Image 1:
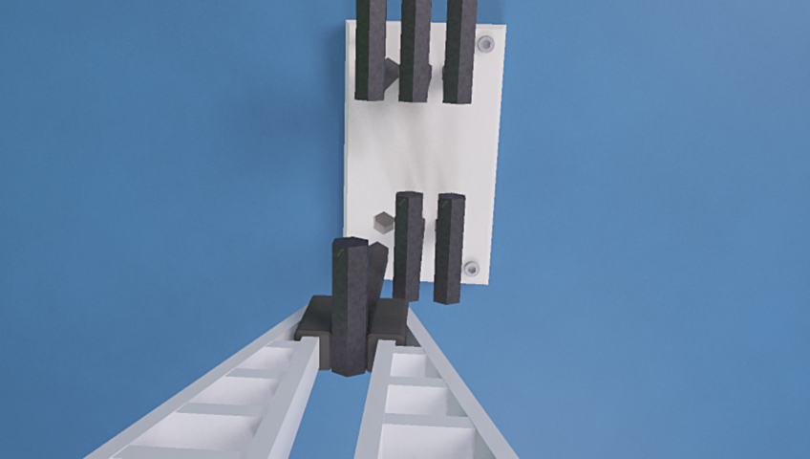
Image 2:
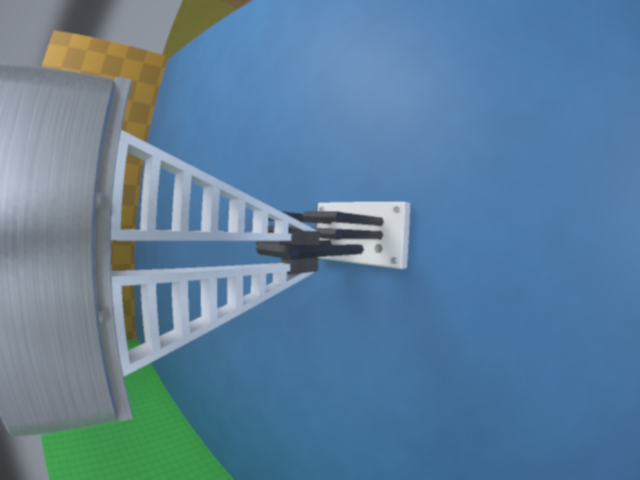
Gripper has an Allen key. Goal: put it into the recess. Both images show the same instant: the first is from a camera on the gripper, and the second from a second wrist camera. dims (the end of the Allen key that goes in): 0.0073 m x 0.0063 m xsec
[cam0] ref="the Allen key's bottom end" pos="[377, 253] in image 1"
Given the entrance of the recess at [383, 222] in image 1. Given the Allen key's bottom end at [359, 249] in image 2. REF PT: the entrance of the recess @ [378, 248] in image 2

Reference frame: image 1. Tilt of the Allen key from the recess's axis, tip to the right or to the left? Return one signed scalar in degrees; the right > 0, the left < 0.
0
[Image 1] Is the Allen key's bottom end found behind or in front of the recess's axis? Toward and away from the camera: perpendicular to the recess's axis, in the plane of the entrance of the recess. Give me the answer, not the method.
behind
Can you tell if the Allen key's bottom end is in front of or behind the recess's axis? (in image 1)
behind
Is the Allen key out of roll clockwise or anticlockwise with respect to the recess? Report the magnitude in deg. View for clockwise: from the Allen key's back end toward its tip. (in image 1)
0°
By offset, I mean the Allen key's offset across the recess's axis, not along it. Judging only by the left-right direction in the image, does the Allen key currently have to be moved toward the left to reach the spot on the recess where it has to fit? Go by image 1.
Yes
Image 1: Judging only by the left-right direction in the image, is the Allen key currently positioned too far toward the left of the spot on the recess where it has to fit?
No
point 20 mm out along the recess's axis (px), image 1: [377, 241]
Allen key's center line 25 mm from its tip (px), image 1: [368, 284]
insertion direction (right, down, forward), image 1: [0.06, -0.26, 0.96]
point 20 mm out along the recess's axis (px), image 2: [363, 249]
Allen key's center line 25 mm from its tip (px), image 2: [335, 250]
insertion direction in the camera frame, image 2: [0.65, 0.00, 0.76]
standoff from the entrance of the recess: 26 mm
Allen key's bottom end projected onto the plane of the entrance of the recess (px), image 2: [380, 248]
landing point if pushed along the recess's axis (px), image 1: [384, 227]
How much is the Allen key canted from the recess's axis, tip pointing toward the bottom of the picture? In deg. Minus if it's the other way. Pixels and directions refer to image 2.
0
